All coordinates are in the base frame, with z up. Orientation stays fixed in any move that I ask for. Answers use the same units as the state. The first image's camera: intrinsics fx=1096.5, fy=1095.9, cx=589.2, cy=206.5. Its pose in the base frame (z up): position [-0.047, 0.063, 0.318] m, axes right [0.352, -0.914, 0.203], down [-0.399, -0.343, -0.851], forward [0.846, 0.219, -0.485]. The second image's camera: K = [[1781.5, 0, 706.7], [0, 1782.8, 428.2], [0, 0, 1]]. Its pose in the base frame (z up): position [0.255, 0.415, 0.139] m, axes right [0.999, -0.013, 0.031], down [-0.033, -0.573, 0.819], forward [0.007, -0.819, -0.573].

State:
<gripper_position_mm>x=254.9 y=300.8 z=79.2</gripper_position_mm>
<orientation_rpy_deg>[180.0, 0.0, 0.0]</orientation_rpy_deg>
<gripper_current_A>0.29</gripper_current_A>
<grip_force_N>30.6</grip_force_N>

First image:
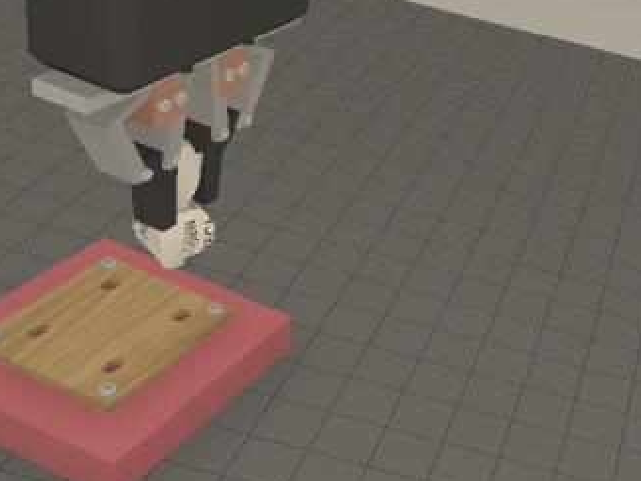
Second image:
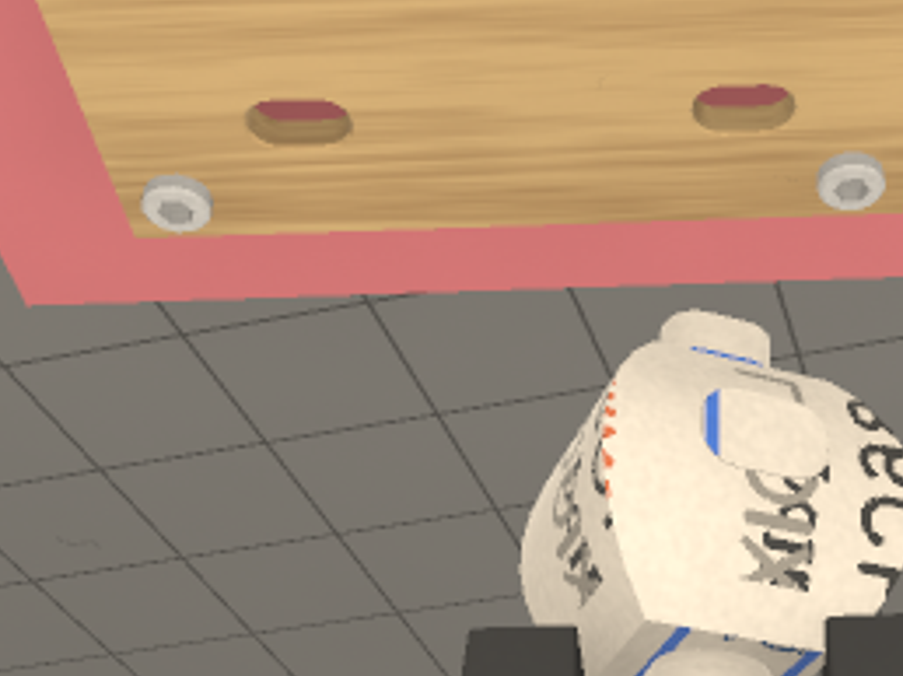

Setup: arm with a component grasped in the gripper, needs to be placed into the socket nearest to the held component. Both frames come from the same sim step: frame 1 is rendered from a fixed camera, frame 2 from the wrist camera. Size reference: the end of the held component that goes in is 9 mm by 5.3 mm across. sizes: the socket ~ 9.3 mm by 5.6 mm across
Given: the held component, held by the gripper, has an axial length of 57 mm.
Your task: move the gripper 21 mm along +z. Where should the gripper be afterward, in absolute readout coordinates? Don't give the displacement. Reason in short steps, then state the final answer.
Now at x=254.9 y=300.8 z=79.2
Move by x=0.0 y=0.0 z=21.0
x: 254.9 + 0.0 = 254.9
y: 300.8 + 0.0 = 300.8
z: 79.2 + 21.0 = 100.2
So: x=254.9 y=300.8 z=100.2
